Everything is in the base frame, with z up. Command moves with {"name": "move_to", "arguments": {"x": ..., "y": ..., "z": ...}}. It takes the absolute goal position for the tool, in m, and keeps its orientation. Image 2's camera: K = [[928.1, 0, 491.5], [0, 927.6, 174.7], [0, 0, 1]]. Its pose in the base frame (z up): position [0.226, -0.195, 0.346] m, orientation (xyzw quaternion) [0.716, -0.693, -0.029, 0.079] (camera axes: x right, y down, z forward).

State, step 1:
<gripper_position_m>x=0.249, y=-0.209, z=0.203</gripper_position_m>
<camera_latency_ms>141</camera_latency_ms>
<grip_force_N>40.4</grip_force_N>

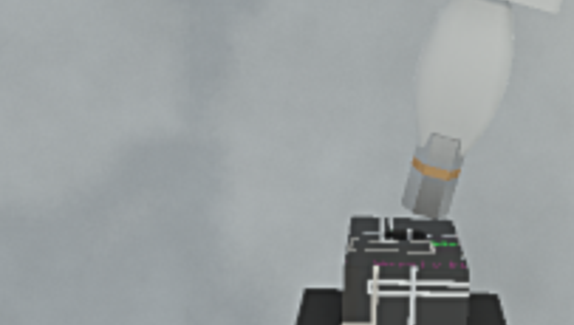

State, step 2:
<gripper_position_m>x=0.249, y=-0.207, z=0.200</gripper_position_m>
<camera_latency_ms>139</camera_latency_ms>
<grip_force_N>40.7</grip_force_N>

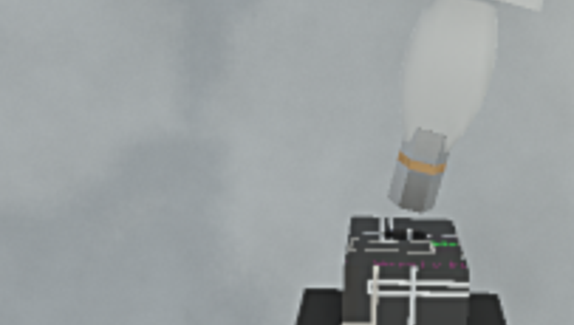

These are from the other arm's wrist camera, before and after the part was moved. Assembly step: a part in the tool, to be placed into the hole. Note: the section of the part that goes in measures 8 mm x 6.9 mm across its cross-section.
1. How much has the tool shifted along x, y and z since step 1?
x=0.000, y=0.002, z=-0.003
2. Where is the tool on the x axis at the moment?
0.249
